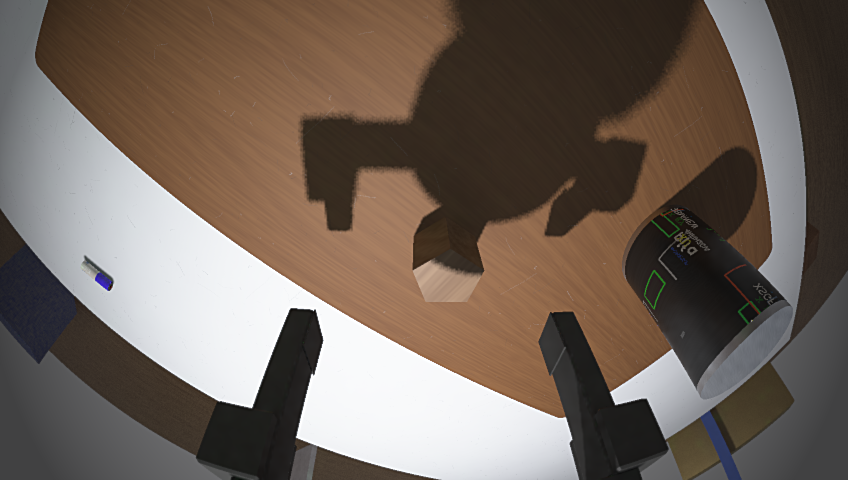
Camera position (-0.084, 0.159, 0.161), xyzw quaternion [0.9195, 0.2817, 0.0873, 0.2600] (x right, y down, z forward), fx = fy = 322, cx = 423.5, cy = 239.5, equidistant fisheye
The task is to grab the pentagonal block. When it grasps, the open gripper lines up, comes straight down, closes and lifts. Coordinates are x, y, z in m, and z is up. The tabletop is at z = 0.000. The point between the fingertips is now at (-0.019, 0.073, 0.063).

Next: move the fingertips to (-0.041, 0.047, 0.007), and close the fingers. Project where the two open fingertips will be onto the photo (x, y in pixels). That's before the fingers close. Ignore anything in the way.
(294, 268) and (461, 273)

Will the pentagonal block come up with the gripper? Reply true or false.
false

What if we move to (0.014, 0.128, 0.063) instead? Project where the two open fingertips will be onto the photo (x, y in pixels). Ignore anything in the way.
(452, 279) and (658, 276)

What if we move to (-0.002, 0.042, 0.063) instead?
(327, 369) and (520, 371)

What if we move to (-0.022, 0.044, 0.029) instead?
(310, 307) and (487, 312)

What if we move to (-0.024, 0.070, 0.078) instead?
(299, 348) and (539, 351)

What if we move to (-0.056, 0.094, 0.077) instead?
(244, 277) and (529, 285)

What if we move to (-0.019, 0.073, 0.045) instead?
(328, 299) and (533, 302)

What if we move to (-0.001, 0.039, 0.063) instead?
(327, 372) and (518, 374)
